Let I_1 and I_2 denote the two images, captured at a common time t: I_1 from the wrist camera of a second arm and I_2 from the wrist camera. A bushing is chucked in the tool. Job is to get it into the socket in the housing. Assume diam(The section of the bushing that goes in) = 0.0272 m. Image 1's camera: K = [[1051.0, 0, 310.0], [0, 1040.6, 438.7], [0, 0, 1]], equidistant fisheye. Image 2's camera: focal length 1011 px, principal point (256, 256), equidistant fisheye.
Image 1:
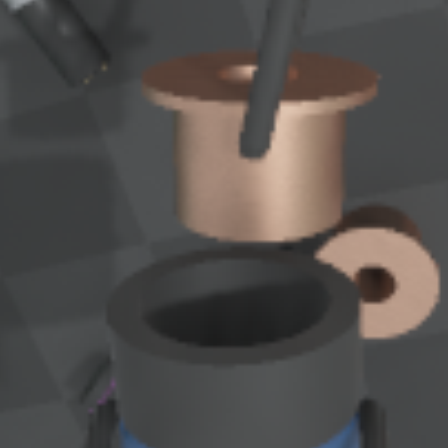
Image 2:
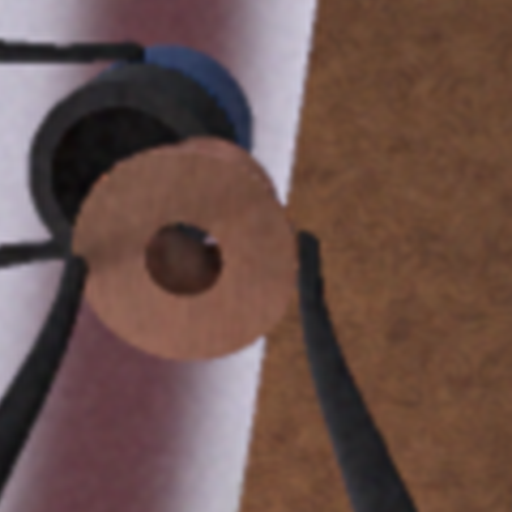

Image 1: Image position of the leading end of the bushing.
(258, 210)

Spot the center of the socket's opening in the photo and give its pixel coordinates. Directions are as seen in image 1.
(234, 299)

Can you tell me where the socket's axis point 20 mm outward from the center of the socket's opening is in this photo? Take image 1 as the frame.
(229, 178)

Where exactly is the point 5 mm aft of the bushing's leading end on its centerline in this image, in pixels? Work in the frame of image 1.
(258, 182)

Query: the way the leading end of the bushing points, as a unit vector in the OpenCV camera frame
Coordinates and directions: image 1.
[-0.02, 0.83, 0.55]

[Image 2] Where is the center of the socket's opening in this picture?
(122, 181)

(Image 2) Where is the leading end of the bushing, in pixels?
(206, 210)

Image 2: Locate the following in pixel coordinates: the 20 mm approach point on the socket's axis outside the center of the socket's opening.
(91, 215)

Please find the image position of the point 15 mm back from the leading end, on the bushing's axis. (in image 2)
(192, 241)

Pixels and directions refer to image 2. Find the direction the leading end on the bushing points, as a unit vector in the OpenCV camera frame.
[0.11, -0.39, 0.92]

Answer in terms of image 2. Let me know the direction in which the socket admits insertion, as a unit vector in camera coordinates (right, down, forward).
[0.15, -0.36, 0.92]

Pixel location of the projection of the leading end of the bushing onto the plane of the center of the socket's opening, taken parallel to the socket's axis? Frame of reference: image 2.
(214, 197)

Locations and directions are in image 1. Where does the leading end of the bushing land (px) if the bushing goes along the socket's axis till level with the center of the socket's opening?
(259, 251)

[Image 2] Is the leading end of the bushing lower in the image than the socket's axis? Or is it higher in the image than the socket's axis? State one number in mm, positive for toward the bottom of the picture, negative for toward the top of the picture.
+2.5

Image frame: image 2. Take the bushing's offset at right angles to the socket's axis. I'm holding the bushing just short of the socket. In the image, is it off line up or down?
down

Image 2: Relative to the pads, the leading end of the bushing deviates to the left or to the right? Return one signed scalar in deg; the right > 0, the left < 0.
+6

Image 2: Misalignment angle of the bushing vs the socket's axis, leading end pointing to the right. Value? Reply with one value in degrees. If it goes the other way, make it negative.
-2
